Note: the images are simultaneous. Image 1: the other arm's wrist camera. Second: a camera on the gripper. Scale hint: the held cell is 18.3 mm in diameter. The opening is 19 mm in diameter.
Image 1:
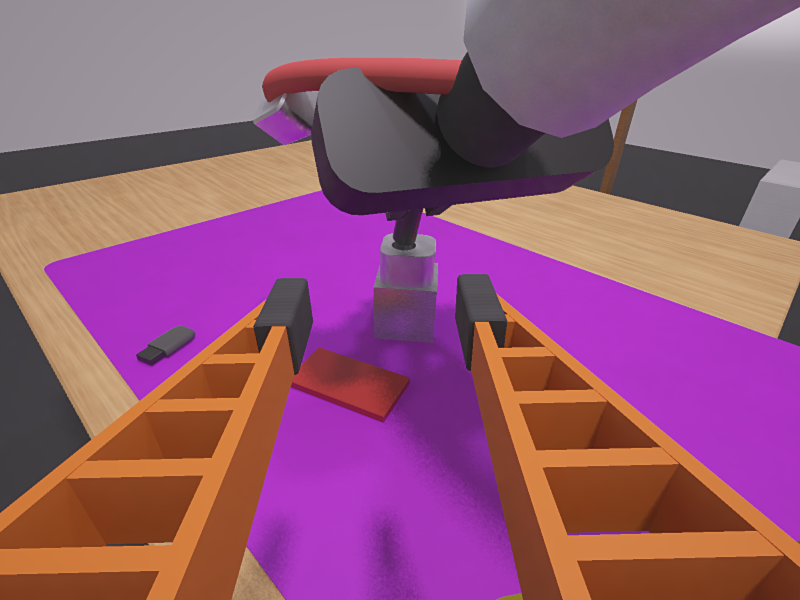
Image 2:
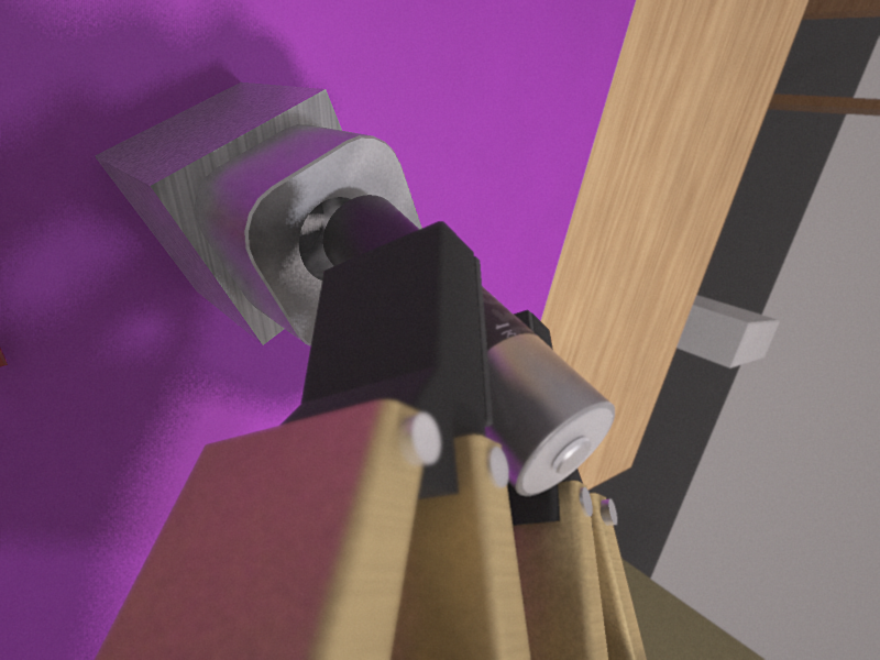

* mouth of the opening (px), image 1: (403, 245)
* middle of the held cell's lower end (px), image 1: (404, 238)
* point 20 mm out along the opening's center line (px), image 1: (404, 220)
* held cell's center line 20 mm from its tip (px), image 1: (408, 217)
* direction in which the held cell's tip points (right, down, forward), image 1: [-0.17, 0.68, 0.71]
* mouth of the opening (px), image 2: (338, 240)
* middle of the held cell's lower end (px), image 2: (361, 233)
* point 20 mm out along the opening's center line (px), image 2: (394, 265)
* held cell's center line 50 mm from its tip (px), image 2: (503, 383)
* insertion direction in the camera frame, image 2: [-0.68, -0.35, 0.64]
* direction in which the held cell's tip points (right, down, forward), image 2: [-0.54, -0.59, 0.60]
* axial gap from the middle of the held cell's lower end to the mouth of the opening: 0.0038 m
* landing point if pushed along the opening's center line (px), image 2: (351, 229)
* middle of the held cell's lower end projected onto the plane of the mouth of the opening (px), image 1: (404, 242)

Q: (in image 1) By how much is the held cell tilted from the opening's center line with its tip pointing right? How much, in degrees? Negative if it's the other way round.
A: -8

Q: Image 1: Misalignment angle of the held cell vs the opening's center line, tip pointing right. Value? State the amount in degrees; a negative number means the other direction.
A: -8

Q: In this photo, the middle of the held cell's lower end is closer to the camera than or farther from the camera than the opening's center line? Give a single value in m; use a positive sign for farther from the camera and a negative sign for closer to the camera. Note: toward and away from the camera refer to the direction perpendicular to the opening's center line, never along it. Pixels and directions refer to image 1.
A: 0.0042

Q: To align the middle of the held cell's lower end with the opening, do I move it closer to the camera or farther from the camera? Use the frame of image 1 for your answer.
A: closer

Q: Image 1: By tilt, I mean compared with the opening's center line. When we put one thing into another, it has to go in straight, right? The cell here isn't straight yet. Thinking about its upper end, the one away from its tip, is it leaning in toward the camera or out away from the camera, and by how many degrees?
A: In toward the camera, 14 degrees.

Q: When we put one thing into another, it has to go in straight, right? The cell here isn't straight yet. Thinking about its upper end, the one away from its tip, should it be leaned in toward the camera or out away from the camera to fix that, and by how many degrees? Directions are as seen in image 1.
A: Out away from the camera, 14 degrees.
